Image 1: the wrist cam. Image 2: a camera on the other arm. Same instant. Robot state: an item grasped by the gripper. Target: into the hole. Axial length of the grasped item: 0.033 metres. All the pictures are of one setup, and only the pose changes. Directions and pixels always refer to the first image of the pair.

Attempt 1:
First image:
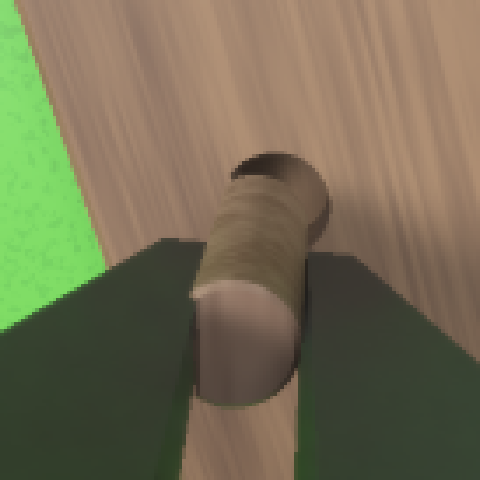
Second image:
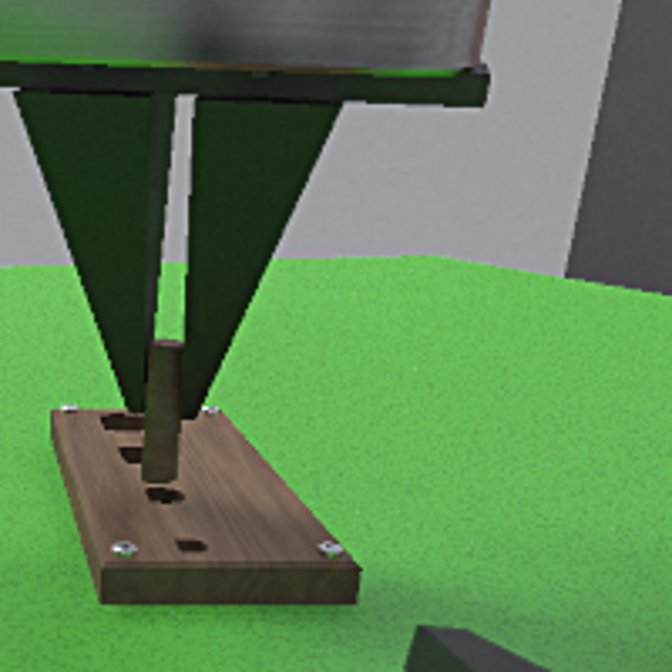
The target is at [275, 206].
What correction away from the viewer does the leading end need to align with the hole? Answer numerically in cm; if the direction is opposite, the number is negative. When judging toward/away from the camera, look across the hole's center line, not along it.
-0.08
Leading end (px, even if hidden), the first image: [256, 223]
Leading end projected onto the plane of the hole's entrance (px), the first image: [258, 211]

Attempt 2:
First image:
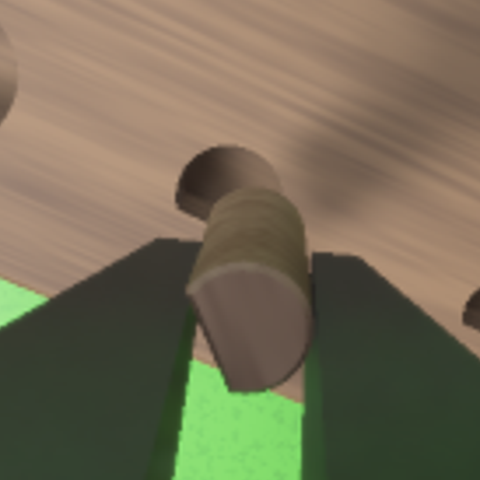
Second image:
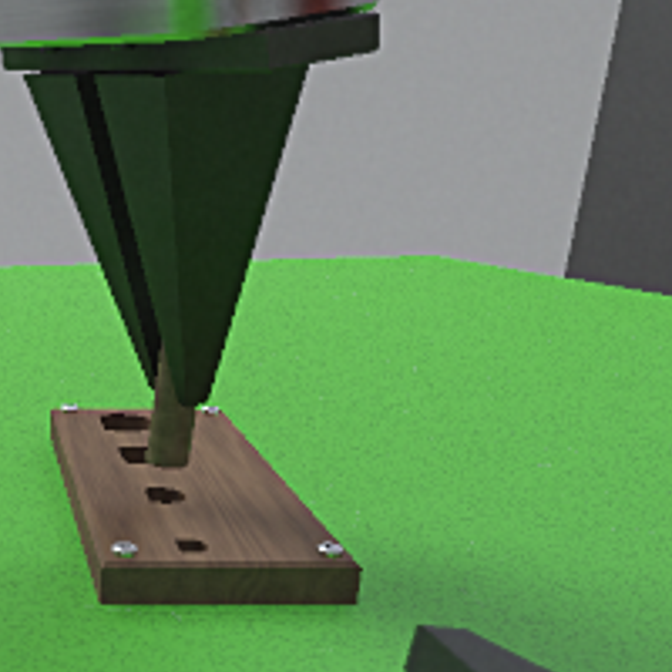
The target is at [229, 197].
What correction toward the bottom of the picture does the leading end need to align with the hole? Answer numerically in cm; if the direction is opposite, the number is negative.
-0.18
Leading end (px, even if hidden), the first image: [254, 236]
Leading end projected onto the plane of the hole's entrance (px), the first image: [258, 213]

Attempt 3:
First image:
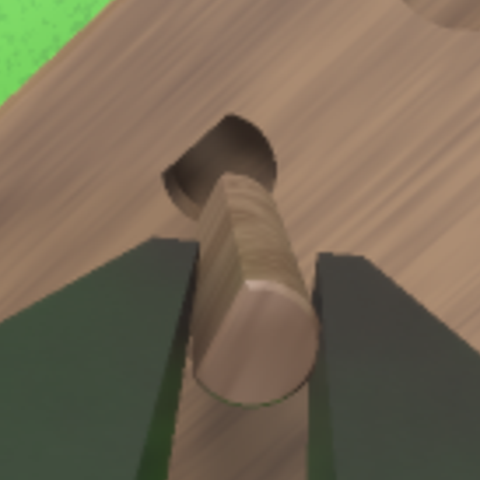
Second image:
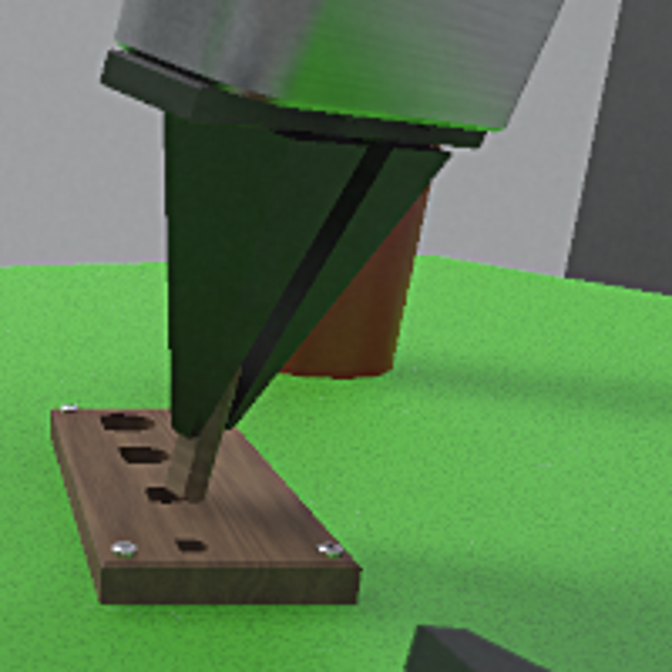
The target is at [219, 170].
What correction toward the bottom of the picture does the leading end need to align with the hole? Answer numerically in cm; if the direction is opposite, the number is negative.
-0.54
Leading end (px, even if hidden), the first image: [228, 222]
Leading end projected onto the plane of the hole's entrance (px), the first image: [229, 220]

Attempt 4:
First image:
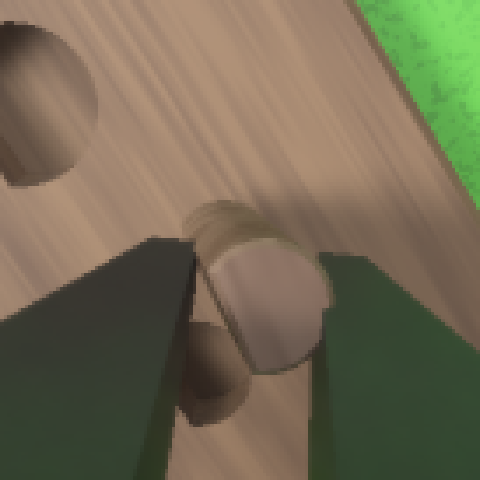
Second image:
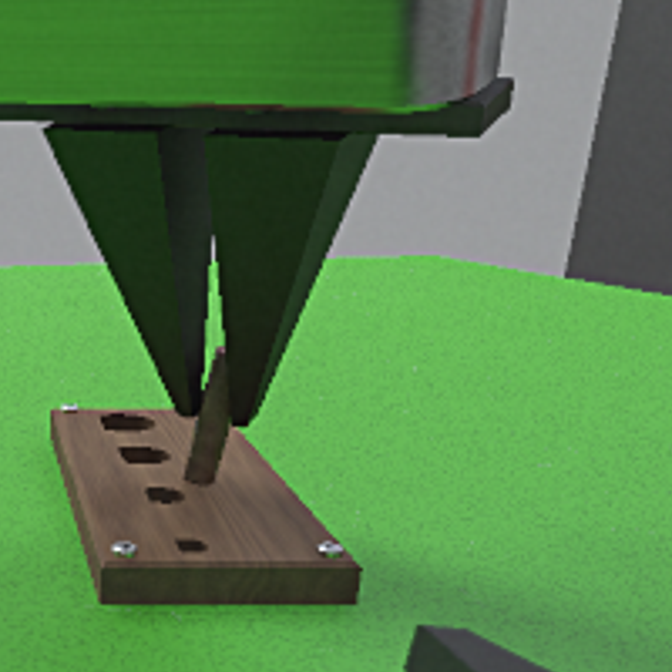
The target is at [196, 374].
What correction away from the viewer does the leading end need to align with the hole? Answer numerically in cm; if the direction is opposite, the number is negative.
1.46
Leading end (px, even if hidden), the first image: [222, 250]
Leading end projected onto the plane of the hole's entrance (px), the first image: [223, 248]
